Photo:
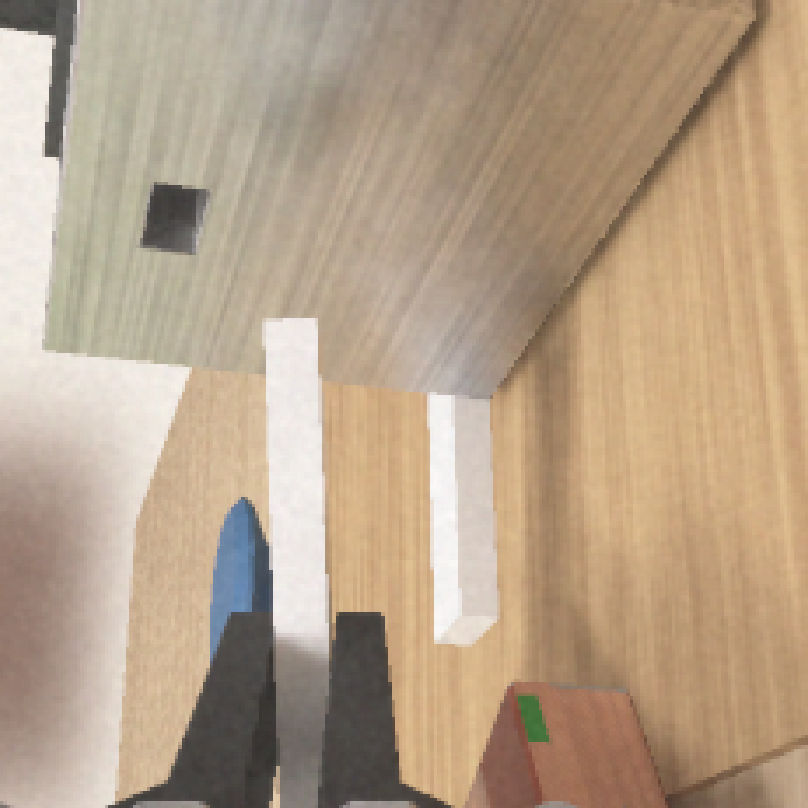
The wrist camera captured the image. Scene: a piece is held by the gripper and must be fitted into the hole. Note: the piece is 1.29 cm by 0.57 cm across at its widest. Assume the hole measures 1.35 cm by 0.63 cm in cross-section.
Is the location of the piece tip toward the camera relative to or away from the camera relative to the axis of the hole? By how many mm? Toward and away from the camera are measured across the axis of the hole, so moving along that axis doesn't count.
Toward, 2.4 mm
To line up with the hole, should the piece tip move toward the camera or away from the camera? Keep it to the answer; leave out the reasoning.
Away
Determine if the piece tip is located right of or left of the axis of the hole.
Right
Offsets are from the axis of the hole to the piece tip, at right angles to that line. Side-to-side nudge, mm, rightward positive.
-14.0 mm
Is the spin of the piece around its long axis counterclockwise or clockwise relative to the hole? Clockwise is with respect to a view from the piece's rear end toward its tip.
Counterclockwise
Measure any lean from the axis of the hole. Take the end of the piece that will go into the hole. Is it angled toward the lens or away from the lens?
Toward the lens
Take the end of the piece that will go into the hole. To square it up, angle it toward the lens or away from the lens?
Away from the lens
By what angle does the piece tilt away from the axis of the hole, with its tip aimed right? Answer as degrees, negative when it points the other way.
-4
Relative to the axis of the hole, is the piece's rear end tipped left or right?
Right
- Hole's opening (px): (174, 220)
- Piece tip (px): (294, 330)
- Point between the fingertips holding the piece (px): (308, 677)
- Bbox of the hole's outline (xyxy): [140, 183, 210, 254]
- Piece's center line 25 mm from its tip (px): (301, 554)
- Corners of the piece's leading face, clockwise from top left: (264, 319), (317, 317), (322, 339), (273, 341)
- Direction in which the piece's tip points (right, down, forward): [-0.04, -0.99, 0.11]
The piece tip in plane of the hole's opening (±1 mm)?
No
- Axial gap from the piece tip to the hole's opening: 15.2 mm
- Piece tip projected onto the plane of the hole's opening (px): (296, 215)
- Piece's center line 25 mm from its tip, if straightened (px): (290, 538)
